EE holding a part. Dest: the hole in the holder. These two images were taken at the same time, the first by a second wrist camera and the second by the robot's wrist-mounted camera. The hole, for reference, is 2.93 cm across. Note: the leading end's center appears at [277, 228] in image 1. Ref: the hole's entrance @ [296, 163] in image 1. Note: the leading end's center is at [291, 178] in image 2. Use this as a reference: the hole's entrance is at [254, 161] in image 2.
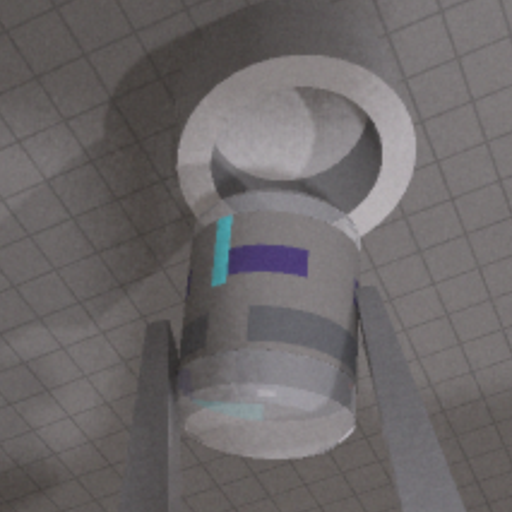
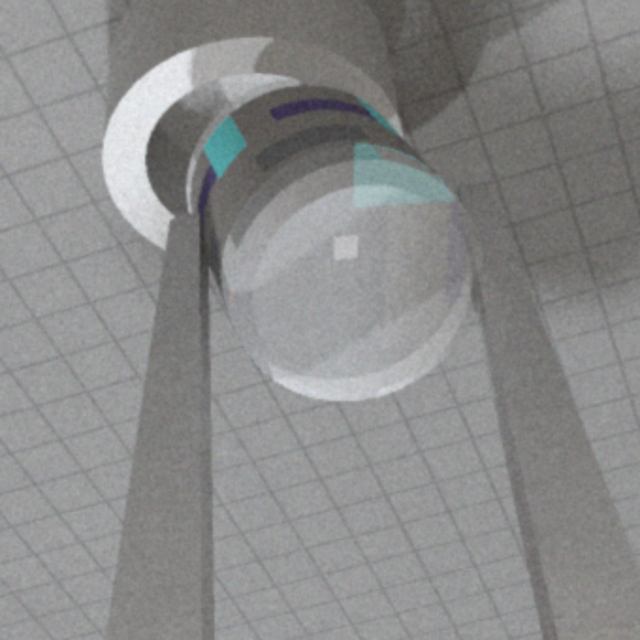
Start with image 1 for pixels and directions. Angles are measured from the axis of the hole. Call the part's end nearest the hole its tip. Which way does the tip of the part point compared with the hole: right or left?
Right
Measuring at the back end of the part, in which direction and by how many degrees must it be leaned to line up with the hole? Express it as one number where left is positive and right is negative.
-10.6°
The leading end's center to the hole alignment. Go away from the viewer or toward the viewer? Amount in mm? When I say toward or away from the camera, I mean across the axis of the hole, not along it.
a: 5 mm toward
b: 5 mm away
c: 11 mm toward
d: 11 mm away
a
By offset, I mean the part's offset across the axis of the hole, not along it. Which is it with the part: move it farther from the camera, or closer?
Move it closer to the camera, 5 mm.
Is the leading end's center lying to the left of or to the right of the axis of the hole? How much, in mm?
5 mm left
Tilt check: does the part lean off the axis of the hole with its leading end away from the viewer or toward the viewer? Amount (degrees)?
20.0° toward
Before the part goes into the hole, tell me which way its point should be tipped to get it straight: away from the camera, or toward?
Away
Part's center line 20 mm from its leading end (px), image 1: [269, 337]
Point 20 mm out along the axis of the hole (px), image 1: [309, 235]
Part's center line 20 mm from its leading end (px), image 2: [328, 236]
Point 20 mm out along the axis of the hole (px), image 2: [259, 264]
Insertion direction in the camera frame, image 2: [-0.05, -0.65, 0.76]
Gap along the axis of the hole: 10 mm
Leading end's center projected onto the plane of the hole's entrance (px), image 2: [287, 128]
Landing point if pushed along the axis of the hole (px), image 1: [272, 192]
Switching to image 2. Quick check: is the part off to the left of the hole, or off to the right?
It's off to the right.
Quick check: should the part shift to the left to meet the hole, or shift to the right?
It should shift to the left.
